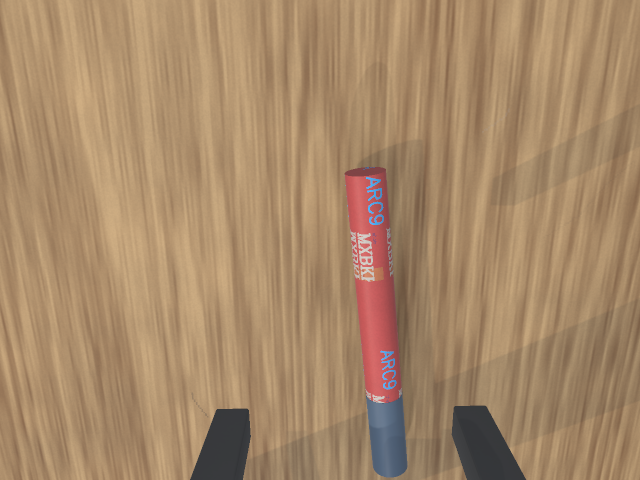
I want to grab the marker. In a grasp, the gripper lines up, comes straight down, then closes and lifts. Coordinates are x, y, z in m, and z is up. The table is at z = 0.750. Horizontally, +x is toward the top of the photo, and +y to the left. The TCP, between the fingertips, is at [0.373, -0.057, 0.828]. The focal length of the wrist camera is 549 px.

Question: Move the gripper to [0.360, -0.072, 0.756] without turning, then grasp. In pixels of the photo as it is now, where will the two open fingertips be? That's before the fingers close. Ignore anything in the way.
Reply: [305, 340] and [446, 338]

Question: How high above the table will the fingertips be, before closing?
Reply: 0.006 m

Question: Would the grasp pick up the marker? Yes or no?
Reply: Yes

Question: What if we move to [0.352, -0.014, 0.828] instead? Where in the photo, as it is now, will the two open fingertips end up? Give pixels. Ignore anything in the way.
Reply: [115, 478] and [309, 476]

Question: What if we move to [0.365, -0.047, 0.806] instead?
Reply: [229, 400] and [406, 397]
